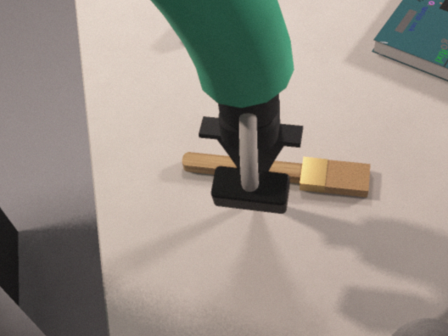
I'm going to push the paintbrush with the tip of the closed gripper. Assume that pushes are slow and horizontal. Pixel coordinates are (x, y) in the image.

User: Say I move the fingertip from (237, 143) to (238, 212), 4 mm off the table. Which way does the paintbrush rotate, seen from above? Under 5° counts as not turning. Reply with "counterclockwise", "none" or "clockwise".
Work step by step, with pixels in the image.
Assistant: In the image, it goes mostly down.
The center of mass is at (289, 172).
The push's line passes left of the center of mass.
Pushing down, left of the center of mass, turns it counterclockwise.
Answer: counterclockwise
